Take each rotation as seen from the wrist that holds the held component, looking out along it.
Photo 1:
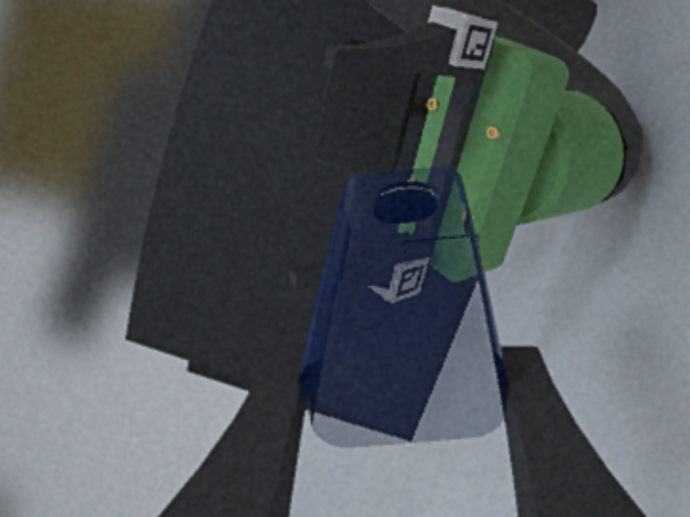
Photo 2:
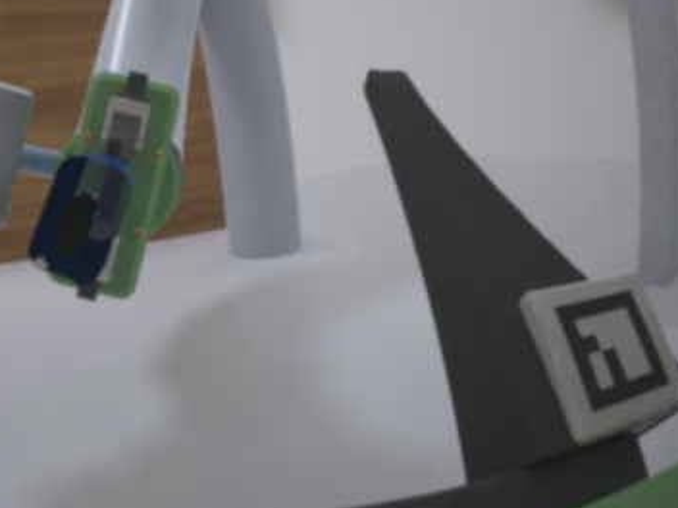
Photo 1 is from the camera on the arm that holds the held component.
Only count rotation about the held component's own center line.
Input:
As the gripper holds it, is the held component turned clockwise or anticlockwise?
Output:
Anticlockwise
